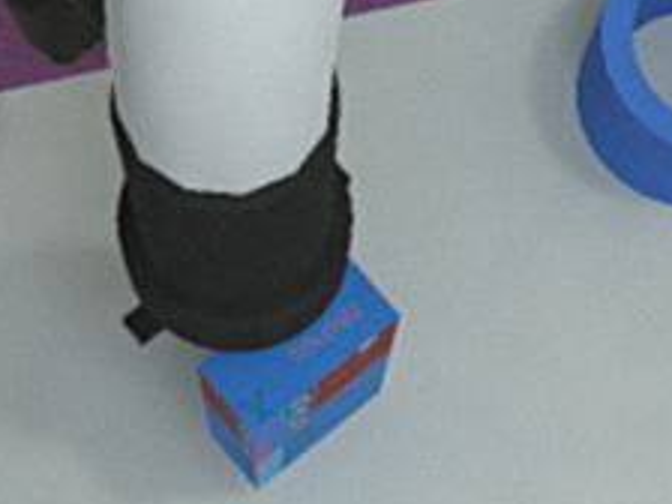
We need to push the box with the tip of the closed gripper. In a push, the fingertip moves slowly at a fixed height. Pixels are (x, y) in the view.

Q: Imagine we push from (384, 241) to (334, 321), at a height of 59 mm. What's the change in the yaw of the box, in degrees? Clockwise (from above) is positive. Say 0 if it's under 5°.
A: 0
